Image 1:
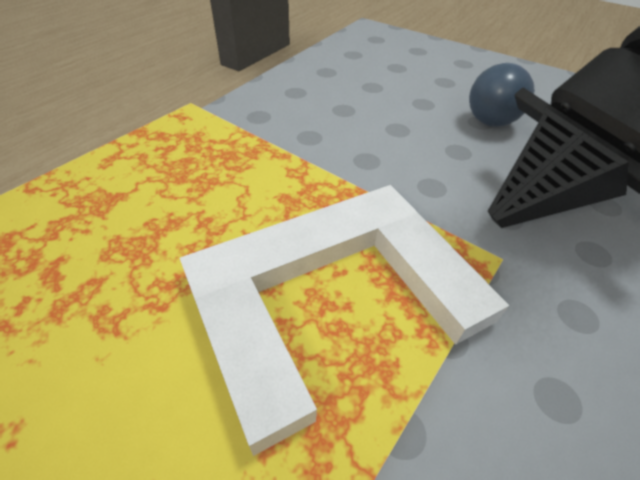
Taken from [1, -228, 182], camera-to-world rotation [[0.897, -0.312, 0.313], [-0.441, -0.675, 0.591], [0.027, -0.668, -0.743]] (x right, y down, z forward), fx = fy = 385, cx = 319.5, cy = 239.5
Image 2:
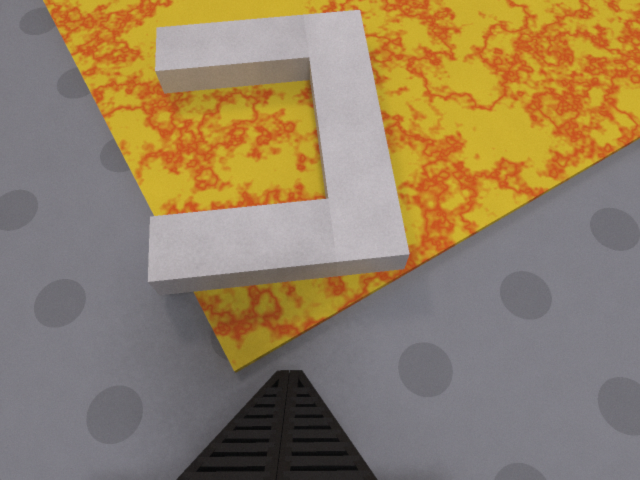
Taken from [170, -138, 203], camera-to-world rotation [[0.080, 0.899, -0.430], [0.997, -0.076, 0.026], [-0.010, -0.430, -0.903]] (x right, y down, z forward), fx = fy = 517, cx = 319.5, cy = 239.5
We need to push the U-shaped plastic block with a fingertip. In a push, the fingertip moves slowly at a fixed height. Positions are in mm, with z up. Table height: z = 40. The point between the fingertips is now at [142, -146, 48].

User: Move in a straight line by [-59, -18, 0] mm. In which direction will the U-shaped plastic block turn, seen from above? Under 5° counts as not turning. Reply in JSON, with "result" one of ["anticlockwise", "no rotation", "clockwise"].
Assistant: {"result": "clockwise"}
